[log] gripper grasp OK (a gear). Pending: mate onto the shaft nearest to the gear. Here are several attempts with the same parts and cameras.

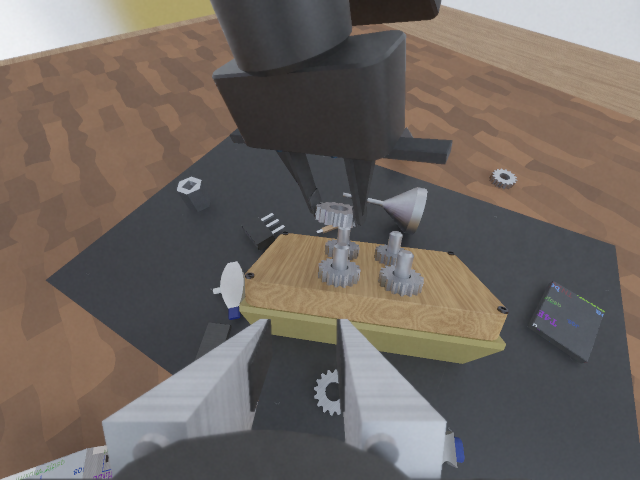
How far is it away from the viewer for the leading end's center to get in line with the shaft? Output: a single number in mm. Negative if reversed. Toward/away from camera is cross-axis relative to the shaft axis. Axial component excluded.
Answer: -2

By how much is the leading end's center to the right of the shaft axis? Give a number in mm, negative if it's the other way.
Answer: -5

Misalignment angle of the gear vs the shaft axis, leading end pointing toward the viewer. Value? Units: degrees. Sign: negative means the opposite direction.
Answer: -1.8
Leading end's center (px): (337, 220)

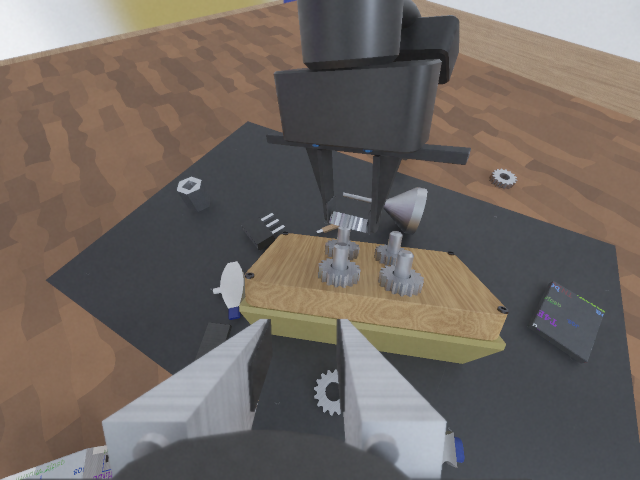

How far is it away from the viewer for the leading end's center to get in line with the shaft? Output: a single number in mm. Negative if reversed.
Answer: -8

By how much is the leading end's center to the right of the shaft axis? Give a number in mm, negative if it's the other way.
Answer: 4

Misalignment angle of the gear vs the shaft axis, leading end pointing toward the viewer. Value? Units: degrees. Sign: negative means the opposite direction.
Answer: 15.5
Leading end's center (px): (349, 228)
